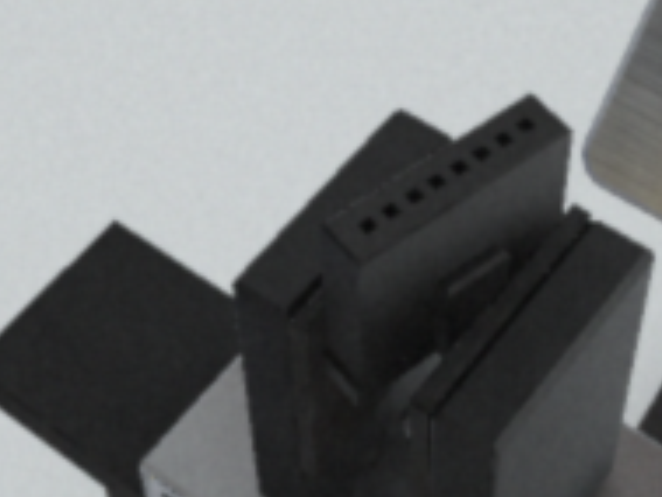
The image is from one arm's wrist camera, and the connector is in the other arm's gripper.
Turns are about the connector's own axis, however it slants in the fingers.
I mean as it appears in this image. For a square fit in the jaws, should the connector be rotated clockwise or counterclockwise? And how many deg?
Counterclockwise, 15°

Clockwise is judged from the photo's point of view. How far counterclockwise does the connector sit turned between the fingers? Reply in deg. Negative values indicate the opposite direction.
-15

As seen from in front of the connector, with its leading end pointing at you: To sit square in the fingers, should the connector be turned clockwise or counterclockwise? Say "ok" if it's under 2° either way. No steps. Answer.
Counterclockwise
